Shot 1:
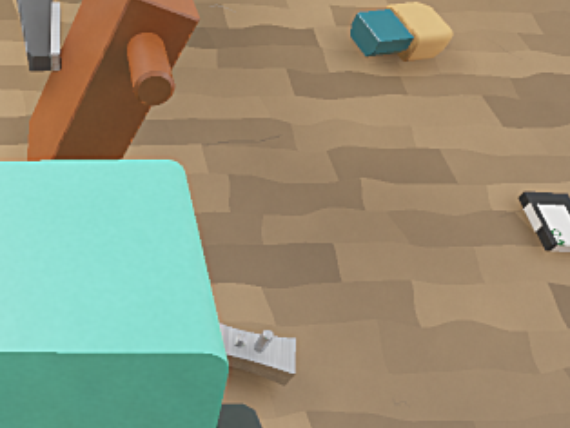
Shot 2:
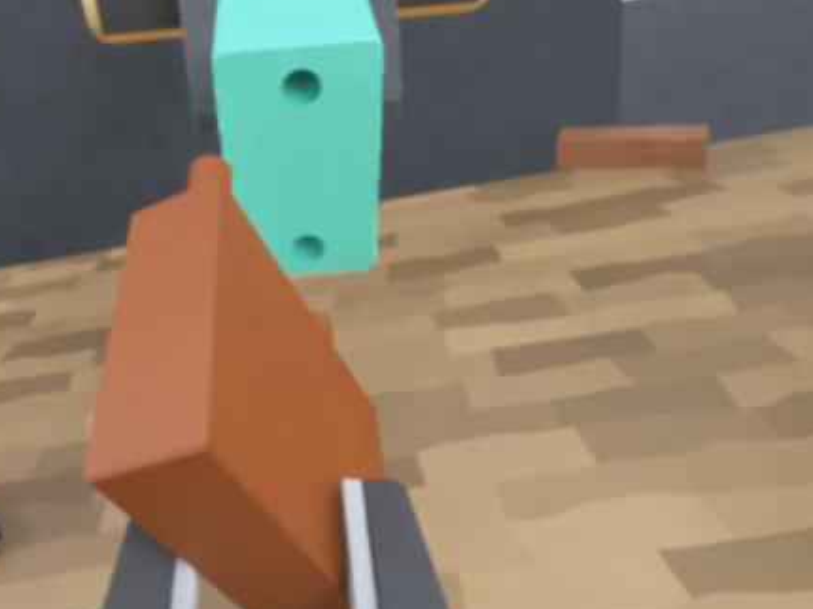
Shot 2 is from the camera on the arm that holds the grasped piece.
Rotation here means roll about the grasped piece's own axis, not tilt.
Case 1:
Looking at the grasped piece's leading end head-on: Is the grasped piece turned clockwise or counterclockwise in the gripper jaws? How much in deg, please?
25° clockwise

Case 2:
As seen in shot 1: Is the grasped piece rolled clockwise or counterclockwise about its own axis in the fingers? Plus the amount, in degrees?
25° clockwise

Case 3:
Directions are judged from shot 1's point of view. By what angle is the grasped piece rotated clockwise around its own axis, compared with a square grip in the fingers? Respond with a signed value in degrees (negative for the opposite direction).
25

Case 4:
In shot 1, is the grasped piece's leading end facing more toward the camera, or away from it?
Toward

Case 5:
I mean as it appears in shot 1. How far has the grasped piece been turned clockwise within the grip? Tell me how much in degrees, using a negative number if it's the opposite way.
25

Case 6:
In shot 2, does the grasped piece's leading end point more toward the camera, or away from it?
Away
